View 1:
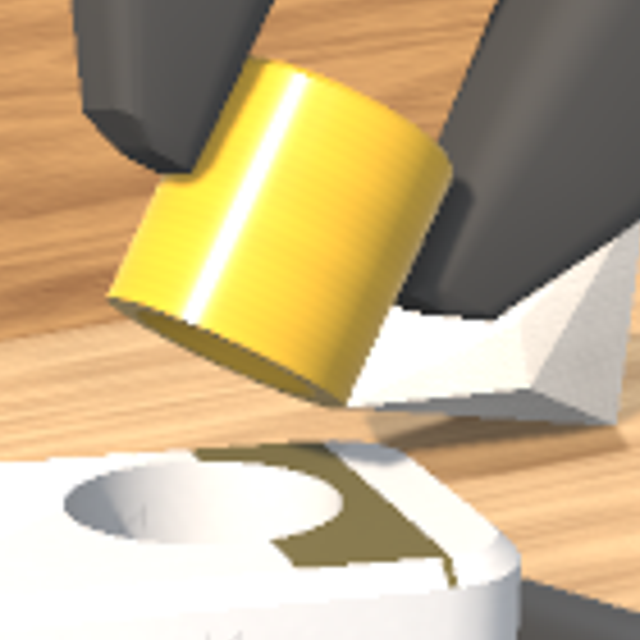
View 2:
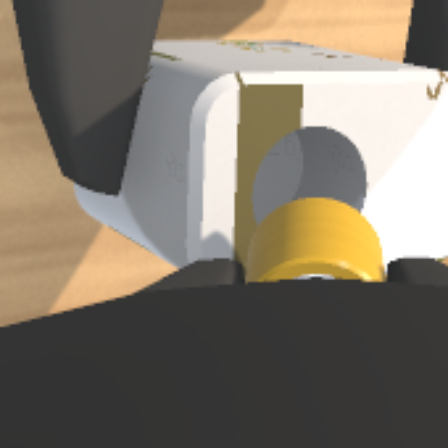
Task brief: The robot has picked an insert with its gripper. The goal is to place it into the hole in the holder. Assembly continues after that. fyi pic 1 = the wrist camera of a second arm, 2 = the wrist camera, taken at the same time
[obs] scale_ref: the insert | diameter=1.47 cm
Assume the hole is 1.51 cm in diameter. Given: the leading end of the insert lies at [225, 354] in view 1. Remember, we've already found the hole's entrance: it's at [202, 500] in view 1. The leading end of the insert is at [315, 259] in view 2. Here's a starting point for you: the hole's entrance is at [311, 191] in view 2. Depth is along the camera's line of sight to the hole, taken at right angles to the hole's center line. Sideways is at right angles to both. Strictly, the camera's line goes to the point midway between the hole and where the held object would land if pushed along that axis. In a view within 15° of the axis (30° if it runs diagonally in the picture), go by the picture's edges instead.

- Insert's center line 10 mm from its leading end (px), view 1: [300, 191]
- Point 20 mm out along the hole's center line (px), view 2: [412, 231]
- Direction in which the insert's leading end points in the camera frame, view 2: [0.00, -0.40, 0.91]
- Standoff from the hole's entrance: 6.5 mm
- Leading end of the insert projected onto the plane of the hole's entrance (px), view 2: [286, 245]
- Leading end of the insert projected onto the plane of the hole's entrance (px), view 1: [225, 465]
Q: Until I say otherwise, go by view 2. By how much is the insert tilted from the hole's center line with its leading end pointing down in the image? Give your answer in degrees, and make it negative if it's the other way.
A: -22
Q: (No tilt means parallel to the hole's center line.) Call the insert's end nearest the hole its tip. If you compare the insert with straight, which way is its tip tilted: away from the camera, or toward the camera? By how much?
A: Away from the camera, 23 degrees
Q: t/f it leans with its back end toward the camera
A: true
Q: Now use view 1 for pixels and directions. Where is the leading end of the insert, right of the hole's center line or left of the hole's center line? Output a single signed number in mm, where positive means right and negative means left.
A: 1.3
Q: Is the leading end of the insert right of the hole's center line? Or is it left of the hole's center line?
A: Right
